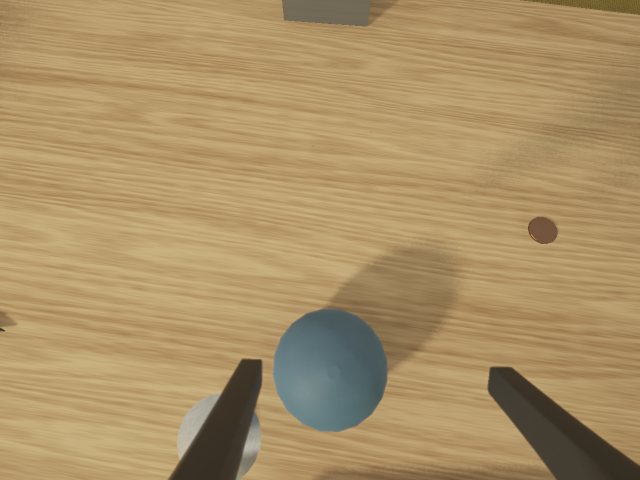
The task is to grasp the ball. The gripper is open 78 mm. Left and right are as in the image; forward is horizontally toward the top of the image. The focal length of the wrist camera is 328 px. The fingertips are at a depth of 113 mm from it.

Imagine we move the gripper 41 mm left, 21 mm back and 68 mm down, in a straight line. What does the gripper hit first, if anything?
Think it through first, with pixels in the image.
Path of the gripper's tip: [375, 374] to [276, 403]
Height above the table: 116 mm to 48 mm
After 70 mm, a finger hits the ball at [365, 397].
Answer: The ball

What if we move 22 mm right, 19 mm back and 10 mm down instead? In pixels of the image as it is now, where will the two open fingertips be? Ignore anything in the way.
[325, 424] and [541, 430]

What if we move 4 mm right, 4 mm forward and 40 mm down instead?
[284, 352] and [452, 357]

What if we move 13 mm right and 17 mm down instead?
[302, 366] and [499, 372]

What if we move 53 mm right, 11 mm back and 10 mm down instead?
[410, 400] and [622, 406]
